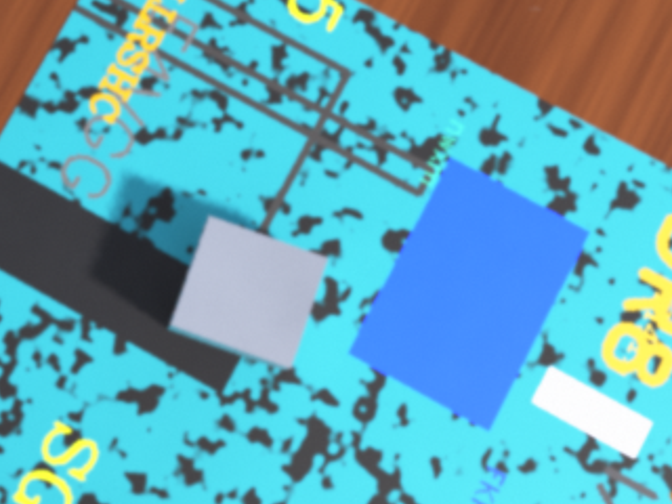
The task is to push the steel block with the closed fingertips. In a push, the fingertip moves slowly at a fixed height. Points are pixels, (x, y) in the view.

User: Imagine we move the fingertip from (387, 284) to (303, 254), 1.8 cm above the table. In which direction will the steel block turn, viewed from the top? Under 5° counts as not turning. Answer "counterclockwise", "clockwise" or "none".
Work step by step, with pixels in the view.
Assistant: In the view, it goes mostly left.
The center of mass is at (245, 294).
The push's line passes above the center of mass.
Pushing left, above the center of mass, turns it counterclockwise.
Answer: counterclockwise
